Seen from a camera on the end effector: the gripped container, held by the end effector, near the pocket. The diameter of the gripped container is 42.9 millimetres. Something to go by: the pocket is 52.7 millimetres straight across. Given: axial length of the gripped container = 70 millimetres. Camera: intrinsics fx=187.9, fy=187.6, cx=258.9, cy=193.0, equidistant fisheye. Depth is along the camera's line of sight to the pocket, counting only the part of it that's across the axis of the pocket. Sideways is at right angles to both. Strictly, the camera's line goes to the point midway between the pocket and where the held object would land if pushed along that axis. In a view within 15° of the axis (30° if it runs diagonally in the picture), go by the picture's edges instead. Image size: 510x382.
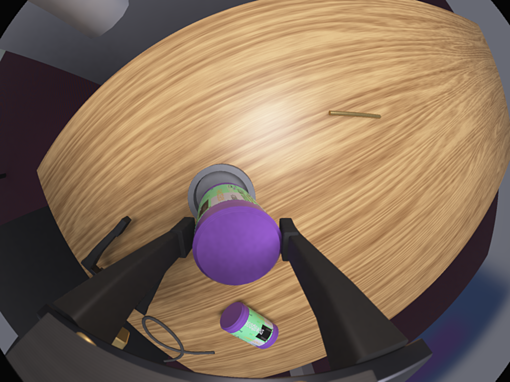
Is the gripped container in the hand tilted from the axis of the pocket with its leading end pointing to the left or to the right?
Left
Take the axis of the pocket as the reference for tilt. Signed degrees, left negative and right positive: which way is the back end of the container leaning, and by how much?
+9°
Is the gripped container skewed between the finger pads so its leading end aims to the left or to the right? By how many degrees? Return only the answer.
15° left
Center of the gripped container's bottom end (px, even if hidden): [225, 208]
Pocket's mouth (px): [220, 199]
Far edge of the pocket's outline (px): [211, 224]
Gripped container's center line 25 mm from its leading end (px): [229, 219]
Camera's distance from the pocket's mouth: 17.4 cm
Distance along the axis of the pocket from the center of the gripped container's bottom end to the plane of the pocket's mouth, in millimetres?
Hard to tell from this far: about 18 to 36 mm. A closer look would help.
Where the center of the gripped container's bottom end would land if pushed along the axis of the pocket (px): [228, 201]
